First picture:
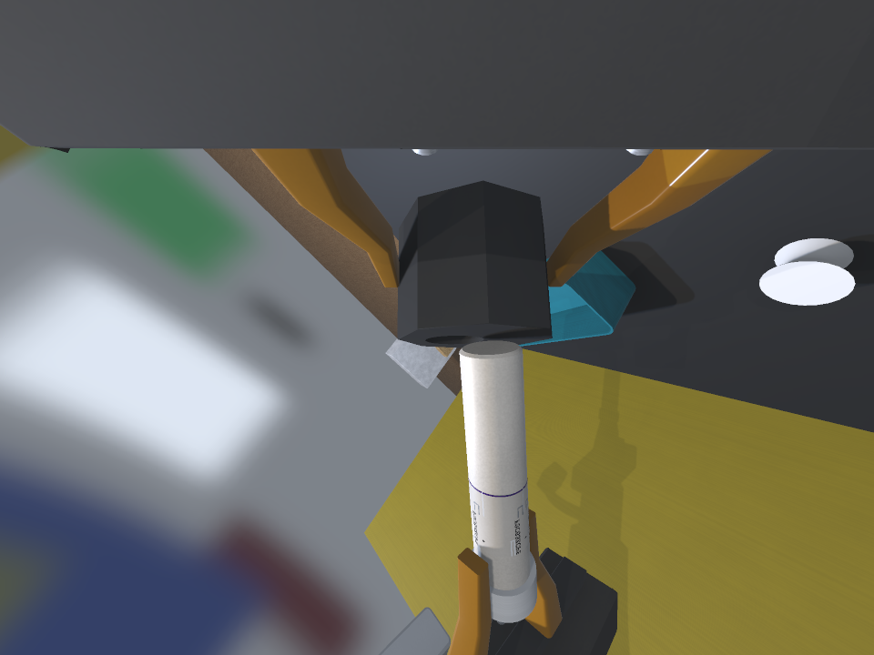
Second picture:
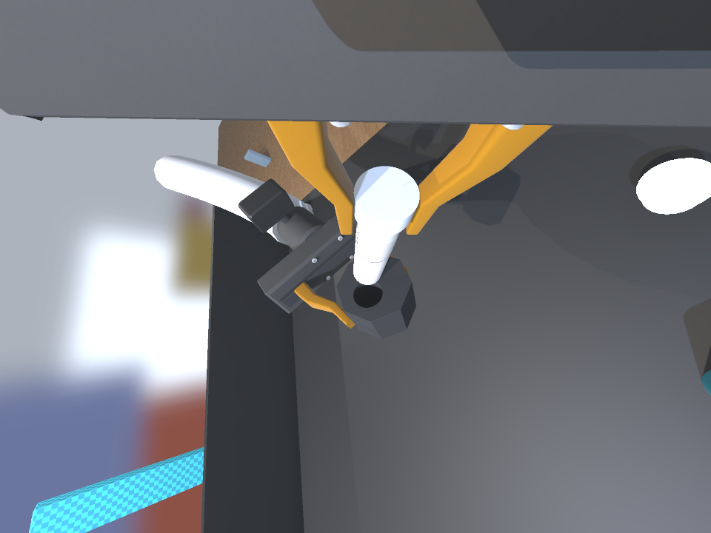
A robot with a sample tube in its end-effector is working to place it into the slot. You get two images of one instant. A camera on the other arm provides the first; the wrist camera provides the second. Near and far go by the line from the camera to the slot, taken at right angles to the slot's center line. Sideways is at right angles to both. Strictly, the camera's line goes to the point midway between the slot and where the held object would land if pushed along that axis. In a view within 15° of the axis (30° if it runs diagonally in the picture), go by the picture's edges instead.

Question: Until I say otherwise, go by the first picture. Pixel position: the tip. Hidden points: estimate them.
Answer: (490, 347)
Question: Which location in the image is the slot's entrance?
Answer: (454, 340)
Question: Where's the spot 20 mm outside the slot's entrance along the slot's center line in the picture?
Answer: (455, 392)
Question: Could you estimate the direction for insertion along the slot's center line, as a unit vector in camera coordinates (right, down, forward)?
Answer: [-0.01, -0.98, 0.19]
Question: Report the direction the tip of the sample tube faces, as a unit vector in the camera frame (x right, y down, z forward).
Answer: [-0.08, -0.98, -0.18]
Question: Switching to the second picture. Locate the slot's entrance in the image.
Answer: (367, 293)
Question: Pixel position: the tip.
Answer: (367, 271)
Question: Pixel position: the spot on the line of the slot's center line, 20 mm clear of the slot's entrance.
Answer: (361, 281)
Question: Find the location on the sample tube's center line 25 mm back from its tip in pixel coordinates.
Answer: (370, 260)
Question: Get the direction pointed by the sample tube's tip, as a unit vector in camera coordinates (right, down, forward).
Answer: [-0.03, 0.33, 0.94]
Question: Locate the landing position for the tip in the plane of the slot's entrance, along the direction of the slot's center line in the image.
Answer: (368, 274)
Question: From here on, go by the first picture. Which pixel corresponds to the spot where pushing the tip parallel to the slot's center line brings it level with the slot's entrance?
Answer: (489, 335)
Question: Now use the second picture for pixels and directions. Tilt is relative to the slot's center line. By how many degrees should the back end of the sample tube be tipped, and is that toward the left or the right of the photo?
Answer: 11°, toward the left.
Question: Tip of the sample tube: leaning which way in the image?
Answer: Left
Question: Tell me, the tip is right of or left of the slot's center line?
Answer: Right
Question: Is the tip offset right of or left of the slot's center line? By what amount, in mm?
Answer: Right, 7.2 mm
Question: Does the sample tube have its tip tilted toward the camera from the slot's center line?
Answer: No
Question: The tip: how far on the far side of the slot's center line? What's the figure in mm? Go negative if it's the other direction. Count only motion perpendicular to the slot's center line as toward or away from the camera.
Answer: 15.1
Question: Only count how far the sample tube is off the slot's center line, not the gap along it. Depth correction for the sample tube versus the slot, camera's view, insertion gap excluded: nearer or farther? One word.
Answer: nearer
